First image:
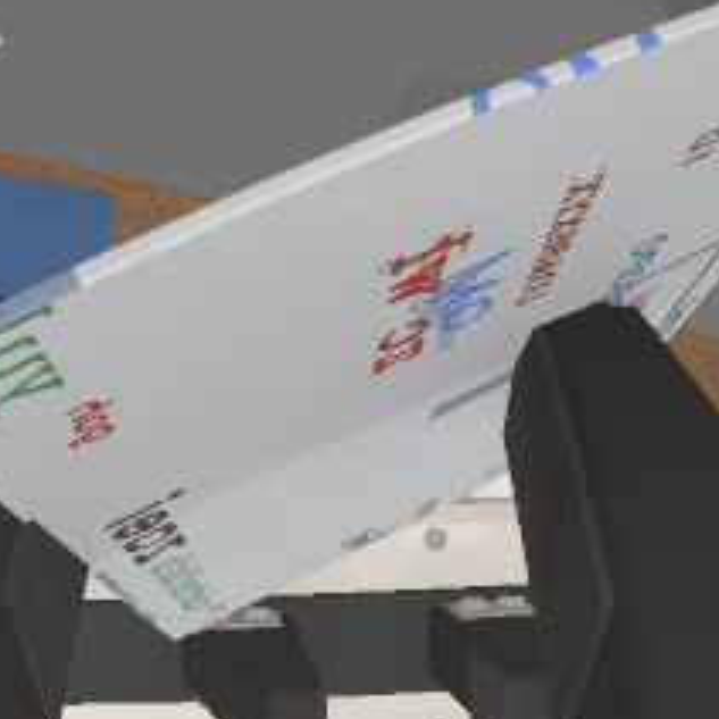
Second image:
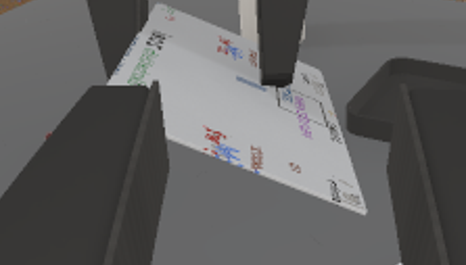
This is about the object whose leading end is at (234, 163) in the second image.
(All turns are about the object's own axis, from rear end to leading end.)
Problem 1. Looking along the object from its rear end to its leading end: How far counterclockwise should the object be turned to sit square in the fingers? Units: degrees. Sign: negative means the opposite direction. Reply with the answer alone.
-28

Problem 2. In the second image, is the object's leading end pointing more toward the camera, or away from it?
toward

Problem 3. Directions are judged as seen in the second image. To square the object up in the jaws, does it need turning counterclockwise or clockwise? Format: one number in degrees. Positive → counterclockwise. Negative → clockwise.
28

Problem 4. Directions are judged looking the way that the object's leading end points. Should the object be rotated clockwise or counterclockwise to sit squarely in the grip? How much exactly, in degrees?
clockwise, 28°

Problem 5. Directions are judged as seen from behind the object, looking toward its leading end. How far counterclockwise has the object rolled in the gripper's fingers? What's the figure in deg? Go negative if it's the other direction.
28
